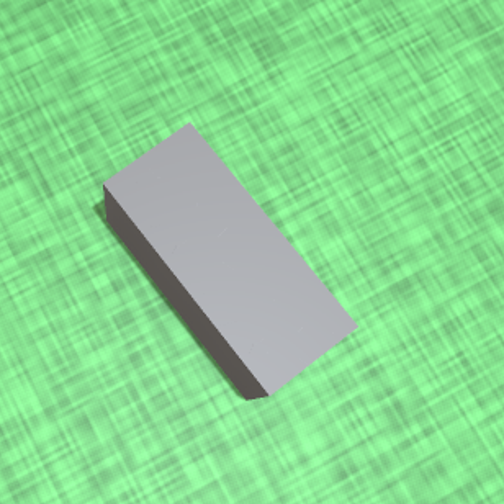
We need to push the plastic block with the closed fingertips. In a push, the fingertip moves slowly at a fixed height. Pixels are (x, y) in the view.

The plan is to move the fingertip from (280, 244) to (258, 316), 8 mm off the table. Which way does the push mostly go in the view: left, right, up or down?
down

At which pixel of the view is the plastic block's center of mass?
(219, 268)

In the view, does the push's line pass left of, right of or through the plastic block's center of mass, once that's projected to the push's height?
Right of it

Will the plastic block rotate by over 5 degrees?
Yes
